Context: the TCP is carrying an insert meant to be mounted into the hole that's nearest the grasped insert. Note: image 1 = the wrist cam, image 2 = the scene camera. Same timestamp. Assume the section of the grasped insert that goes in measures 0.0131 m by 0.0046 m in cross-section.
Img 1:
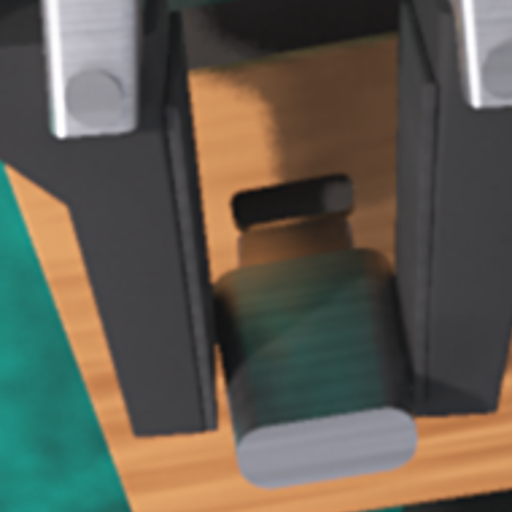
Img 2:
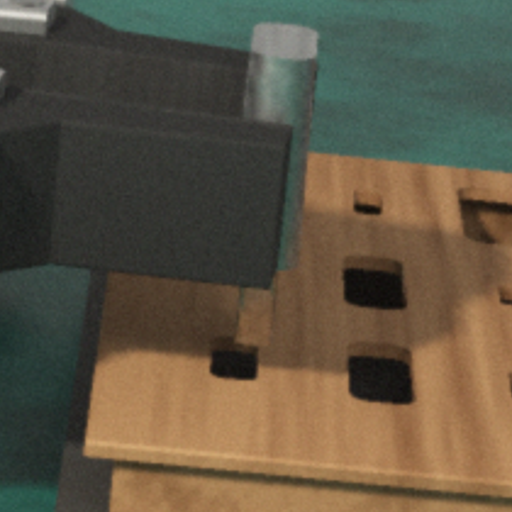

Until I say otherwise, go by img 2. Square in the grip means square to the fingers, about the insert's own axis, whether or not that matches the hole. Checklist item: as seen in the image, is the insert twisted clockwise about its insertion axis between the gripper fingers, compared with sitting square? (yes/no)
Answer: No
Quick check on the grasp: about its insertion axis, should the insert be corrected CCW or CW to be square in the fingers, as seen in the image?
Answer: CW
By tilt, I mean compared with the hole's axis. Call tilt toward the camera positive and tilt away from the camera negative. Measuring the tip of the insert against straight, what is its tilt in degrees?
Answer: +2.1°
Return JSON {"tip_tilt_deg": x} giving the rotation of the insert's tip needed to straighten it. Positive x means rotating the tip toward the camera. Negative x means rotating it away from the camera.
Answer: {"tip_tilt_deg": -2.1}
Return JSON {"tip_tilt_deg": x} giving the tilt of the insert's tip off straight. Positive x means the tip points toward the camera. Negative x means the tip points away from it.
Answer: {"tip_tilt_deg": 2.1}
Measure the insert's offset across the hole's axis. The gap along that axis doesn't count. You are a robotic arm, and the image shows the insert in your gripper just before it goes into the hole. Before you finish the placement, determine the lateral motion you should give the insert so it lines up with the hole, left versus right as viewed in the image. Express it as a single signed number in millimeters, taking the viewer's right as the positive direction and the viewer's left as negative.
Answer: -2.0 mm
